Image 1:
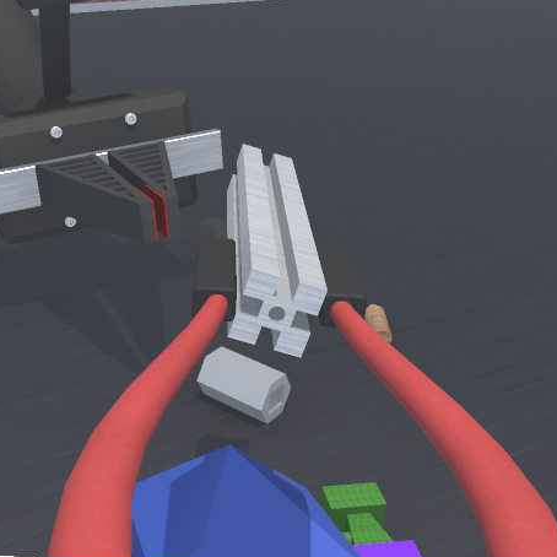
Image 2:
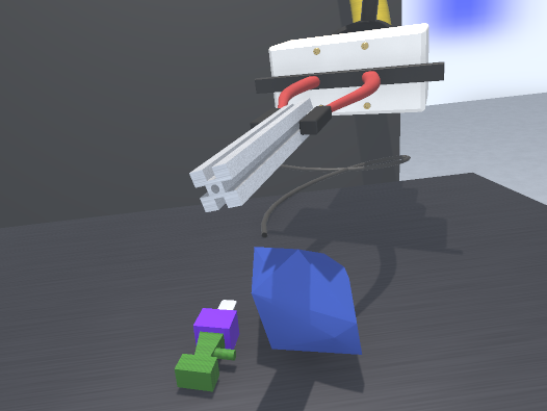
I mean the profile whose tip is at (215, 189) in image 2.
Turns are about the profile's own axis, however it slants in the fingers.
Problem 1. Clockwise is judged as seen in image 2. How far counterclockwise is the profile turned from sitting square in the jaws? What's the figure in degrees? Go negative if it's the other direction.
14.1
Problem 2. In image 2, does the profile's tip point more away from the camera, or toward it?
toward
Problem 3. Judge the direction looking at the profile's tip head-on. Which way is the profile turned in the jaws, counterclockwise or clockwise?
counterclockwise
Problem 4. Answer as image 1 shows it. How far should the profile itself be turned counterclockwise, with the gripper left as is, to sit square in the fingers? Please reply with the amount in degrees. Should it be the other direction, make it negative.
14.1
